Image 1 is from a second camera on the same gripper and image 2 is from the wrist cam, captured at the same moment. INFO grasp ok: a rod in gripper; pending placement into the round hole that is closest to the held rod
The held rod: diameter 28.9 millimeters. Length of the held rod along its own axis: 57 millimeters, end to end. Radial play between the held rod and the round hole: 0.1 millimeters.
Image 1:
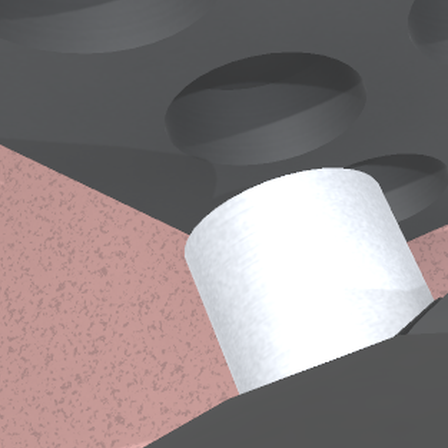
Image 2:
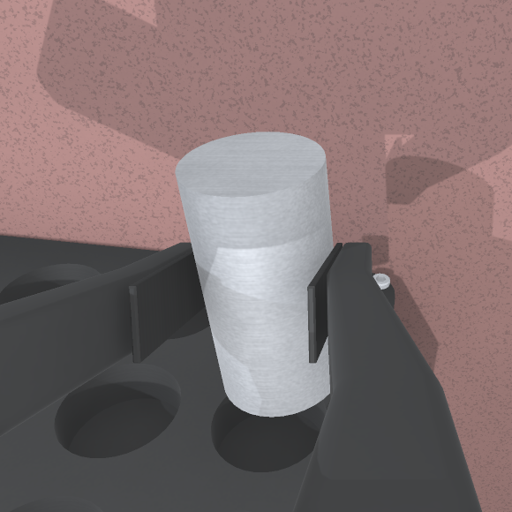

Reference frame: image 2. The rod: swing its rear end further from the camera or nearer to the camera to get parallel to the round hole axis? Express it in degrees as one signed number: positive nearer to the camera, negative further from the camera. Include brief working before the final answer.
If it were straight, the rod would be seen about 42° from end-on
It's seen about 45° from end-on
Its rear end leans 45 - 42 = 3° further from the camera, so its tip points nearer to the camera
Answer: 3
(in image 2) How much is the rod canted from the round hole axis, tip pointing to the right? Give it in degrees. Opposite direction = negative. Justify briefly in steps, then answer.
Tip at [284, 368]
50 mm back along its center line: [257, 193]
If it were straight, that would be at [280, 198]
The difference has a component of 23.3 px to the left
At about 5.06 px/mm, that's 23.3 / 5.06 = 4.6 mm
Its rear end leans asin(4.6 / 50) = 5° that way, so its tip points to the right
Answer: 5
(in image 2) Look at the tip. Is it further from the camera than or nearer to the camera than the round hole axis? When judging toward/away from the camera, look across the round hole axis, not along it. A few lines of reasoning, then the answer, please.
Image 2: tip at [284, 368], round hole at [270, 420]
Image 1: tip at [287, 226], round hole at [270, 112]
Let g be the gap along the axis, d the offset away from image 2's camera, and s the offset to the right in image 2
s ≈ 3.8 mm
In image 2 it looks 11.5 mm out along the axis: 0.61 g + 0.79 d - 0.01 s = 11.5
In image 1 it looks 16.3 mm out along the axis: 0.85 g + 0.43 d + 0.31 s = 16.3
Solving: g = 17.1 mm, d = 1.4 mm
Answer: Further
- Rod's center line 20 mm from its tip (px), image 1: [339, 344]
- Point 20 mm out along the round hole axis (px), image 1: [305, 229]
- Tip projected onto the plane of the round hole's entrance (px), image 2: [285, 414]
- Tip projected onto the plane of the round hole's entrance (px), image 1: [257, 127]
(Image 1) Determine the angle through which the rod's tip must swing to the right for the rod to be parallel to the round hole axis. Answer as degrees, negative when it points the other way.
6
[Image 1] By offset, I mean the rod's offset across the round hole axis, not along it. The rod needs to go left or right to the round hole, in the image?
Right
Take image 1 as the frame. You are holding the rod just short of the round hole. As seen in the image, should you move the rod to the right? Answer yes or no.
Yes
